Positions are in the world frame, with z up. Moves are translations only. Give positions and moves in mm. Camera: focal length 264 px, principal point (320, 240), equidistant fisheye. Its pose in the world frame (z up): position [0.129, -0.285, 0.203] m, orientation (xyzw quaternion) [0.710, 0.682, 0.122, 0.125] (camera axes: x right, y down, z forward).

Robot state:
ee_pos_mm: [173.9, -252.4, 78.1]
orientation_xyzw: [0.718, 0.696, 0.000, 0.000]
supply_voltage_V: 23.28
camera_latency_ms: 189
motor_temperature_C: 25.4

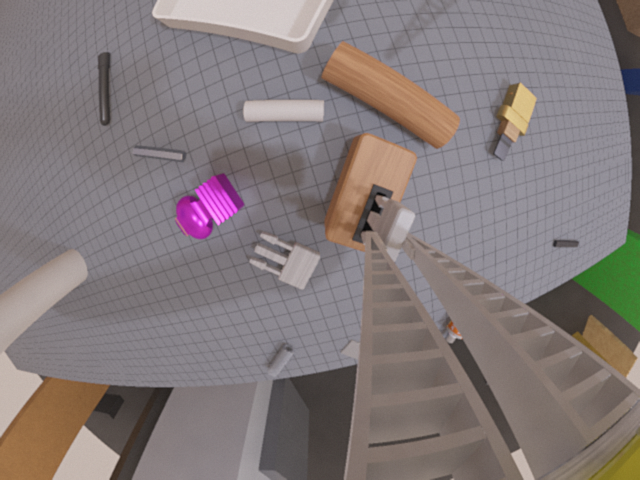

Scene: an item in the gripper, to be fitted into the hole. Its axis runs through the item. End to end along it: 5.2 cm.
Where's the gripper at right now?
[173.9, -252.4, 78.1]

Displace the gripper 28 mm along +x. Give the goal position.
[201.9, -252.4, 78.1]
